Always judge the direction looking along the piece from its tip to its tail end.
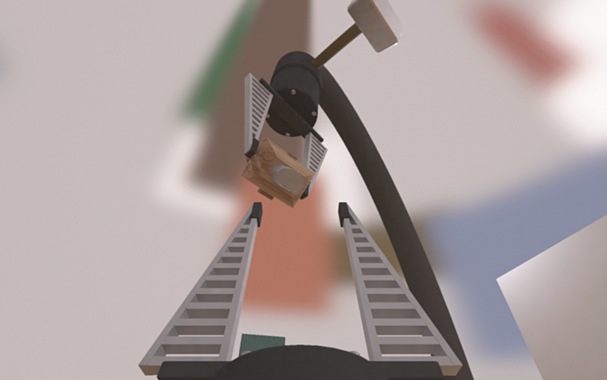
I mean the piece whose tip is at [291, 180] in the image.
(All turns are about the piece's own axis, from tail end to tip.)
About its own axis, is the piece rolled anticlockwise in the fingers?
yes

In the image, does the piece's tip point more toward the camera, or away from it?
toward
